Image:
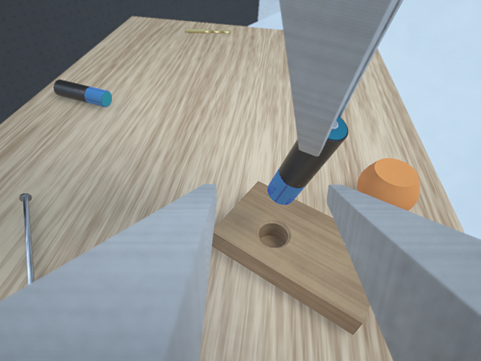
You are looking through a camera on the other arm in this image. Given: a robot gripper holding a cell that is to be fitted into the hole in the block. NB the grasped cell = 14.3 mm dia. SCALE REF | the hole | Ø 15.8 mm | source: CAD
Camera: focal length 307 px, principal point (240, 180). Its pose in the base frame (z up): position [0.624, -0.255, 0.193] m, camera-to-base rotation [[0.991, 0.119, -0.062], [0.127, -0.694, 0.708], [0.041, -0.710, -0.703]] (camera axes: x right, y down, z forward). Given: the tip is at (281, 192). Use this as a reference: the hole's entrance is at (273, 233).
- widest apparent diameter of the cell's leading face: 29 px
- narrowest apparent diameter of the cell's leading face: 24 px
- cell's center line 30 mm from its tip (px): (306, 157)
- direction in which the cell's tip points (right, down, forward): [-0.23, 0.50, 0.83]
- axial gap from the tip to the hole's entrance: 26.6 mm
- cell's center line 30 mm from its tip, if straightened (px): (290, 143)
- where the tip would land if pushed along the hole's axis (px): (274, 225)

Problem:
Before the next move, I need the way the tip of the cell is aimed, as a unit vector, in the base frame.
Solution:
[-0.22, 0.21, -0.95]

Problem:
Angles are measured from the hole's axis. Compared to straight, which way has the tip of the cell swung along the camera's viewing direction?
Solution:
Away from the camera

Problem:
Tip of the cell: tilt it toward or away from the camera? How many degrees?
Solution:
Toward, 11°

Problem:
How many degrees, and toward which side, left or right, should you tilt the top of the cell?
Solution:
14 degrees, left

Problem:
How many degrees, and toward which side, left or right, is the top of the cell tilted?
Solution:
14 degrees, right

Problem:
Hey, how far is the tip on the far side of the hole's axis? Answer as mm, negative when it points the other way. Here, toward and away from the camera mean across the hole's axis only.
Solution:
5.5

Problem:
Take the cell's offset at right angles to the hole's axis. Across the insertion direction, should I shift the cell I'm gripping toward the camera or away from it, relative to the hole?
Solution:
I should shift it toward the camera.

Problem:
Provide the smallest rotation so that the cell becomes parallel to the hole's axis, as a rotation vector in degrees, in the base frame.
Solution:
[-12, -13, 0]
